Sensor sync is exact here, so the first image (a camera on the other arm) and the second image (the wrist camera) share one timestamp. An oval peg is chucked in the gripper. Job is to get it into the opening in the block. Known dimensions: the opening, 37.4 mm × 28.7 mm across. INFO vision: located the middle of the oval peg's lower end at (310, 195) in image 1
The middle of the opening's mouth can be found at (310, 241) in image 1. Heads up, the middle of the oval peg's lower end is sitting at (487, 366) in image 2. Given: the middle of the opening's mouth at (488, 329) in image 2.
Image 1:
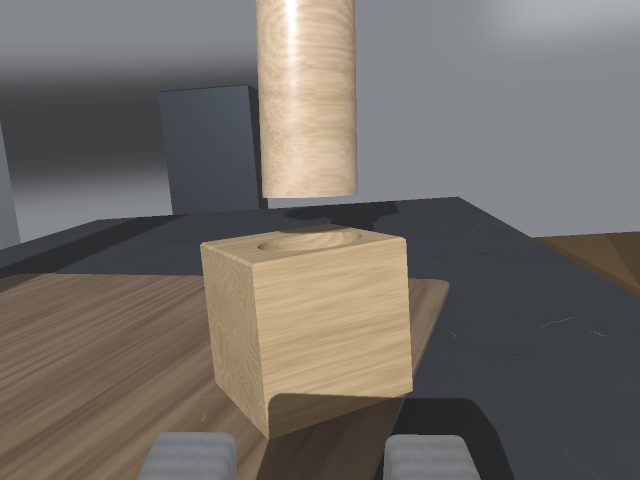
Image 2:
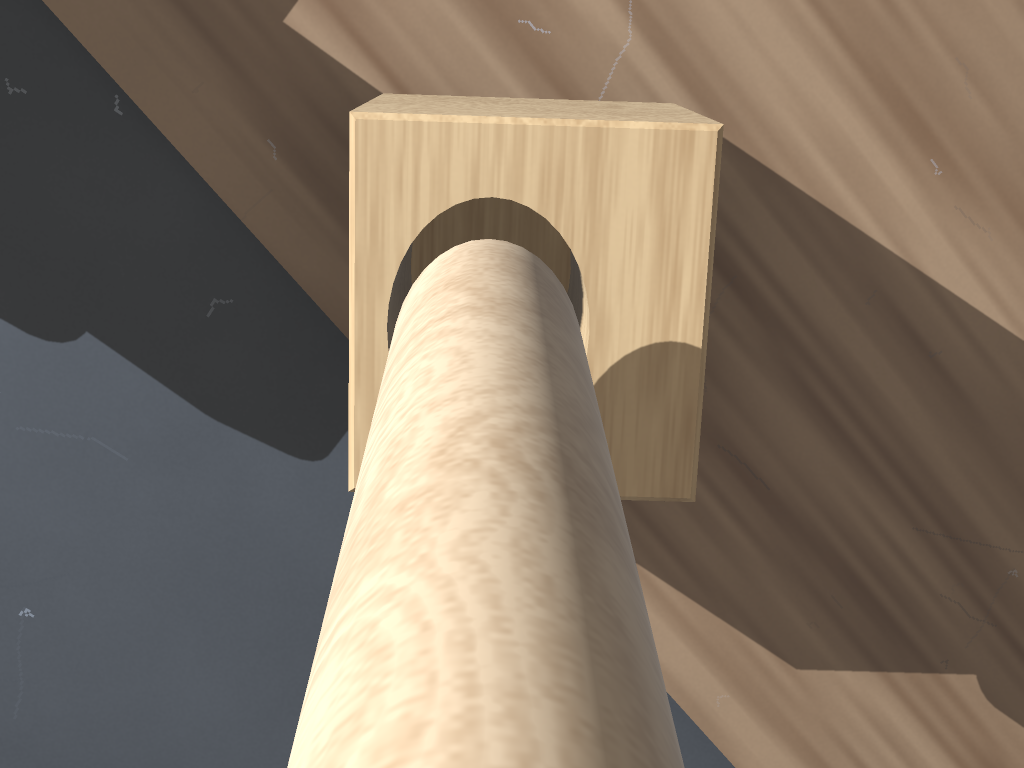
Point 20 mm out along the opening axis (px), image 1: (306, 182)
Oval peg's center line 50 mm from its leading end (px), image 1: (306, 40)
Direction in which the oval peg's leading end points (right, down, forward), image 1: [0.02, 0.99, 0.14]
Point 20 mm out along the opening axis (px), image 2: (486, 364)
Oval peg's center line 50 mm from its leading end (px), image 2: (486, 528)
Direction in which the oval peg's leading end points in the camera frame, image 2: [-0.01, -0.32, 0.95]
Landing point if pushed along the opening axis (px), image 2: (488, 339)
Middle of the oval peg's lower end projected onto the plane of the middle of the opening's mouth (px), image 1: (314, 240)
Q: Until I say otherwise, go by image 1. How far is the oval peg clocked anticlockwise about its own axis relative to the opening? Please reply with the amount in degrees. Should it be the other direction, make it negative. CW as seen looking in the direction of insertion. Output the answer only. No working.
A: 1
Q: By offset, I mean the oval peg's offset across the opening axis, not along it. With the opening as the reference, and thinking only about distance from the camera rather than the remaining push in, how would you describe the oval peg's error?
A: Further from the camera than the target
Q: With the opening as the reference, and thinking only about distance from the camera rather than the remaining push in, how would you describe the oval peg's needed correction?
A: Closer to the camera
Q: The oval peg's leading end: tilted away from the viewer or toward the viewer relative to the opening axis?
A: Toward
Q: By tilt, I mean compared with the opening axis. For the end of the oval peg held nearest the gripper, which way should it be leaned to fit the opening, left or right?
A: left
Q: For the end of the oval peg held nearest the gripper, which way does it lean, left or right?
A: right
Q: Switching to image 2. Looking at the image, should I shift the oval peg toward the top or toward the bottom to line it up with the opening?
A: Shift it toward the top of the image.
